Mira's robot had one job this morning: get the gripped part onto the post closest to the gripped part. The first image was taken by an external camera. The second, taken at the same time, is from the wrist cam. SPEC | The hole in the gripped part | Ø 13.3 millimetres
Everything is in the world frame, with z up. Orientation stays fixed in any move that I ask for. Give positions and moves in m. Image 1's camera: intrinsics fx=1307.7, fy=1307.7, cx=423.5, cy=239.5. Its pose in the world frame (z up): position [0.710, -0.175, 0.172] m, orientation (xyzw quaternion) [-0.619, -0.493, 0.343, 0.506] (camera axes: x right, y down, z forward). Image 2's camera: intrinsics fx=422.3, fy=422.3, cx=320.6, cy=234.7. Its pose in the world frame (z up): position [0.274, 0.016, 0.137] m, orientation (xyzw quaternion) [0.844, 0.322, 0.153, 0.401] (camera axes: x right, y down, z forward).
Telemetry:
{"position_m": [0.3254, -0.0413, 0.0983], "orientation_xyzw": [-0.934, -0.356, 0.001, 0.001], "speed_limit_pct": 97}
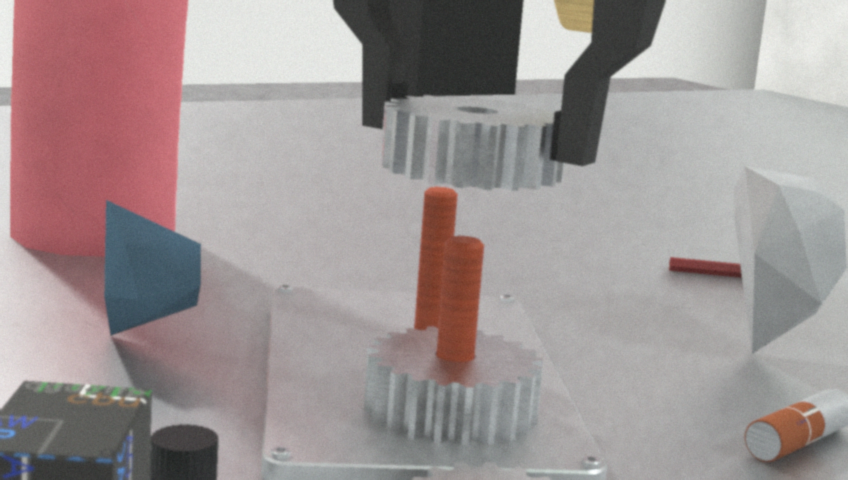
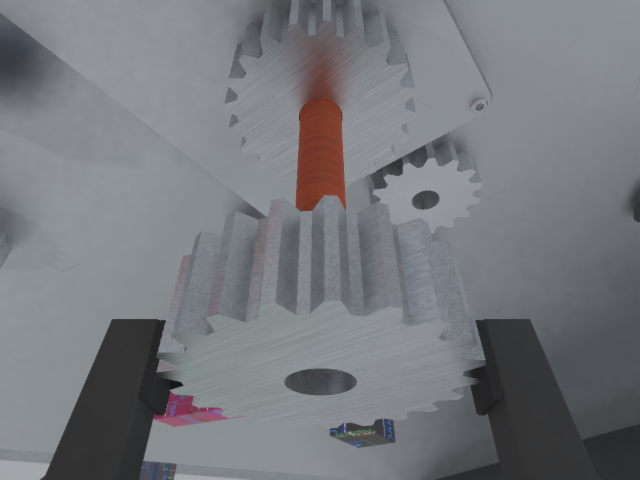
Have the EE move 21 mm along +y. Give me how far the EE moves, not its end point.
[0.0000, 0.0210, 0.0000]

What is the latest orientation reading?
[-0.934, -0.356, 0.001, 0.001]
